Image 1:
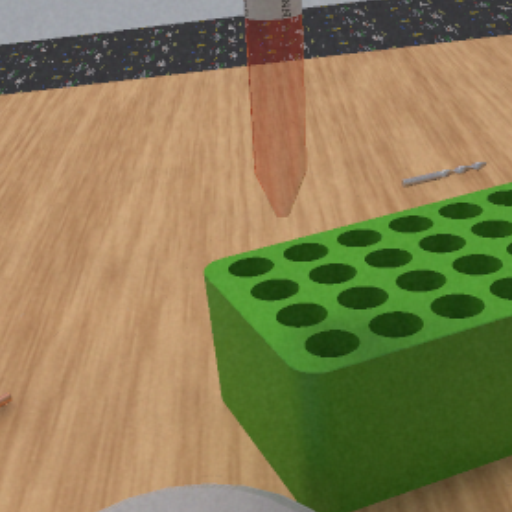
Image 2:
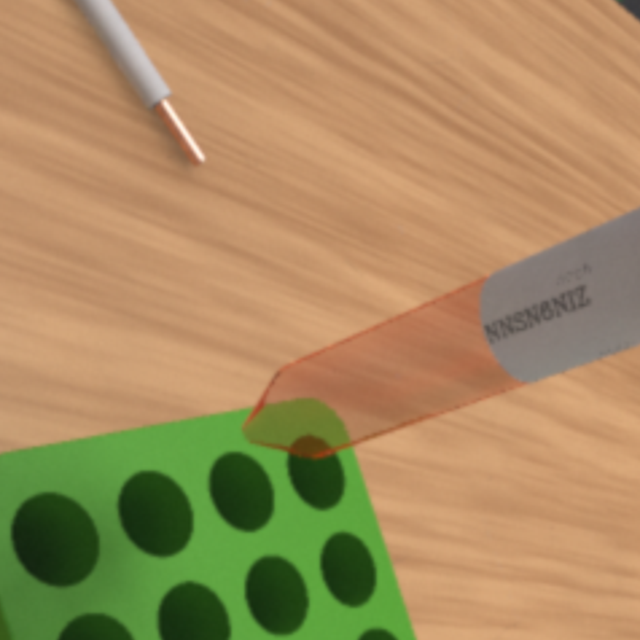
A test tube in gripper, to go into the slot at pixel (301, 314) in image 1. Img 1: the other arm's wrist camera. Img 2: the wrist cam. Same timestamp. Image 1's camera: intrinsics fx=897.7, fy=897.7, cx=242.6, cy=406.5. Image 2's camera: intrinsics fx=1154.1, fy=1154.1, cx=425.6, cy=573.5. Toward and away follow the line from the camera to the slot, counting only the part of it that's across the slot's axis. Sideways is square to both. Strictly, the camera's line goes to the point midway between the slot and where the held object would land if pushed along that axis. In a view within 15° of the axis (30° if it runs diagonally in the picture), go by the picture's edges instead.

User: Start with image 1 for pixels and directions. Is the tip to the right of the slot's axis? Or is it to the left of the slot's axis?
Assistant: Left
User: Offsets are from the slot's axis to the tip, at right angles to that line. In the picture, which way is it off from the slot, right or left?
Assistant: left
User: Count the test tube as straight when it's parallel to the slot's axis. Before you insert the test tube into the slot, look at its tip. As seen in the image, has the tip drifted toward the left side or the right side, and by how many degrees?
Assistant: The left side, 2 degrees
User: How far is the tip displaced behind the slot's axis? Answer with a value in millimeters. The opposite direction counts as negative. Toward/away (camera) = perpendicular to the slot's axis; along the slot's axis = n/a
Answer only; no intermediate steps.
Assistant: -7.1
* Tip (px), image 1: (282, 215)
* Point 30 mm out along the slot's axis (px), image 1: (294, 225)
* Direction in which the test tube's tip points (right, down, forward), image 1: [0.07, 0.83, 0.55]
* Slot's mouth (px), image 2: (156, 513)
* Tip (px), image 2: (251, 432)
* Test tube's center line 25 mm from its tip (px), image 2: (360, 388)
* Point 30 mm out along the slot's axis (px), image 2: (261, 470)
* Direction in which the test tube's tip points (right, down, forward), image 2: [-0.73, 0.17, 0.67]
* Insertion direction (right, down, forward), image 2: [-0.73, 0.21, 0.65]
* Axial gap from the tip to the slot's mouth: 36.3 mm
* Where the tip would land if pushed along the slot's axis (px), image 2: (123, 490)
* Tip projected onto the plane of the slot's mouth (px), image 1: (292, 326)
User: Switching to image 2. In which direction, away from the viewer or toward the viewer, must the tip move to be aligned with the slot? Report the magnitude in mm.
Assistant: 4.6 mm away
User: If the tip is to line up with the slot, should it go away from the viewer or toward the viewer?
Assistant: Away
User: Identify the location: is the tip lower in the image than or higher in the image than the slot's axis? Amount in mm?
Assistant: 6.2 mm higher
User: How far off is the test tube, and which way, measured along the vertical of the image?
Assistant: 6.2 mm toward the top
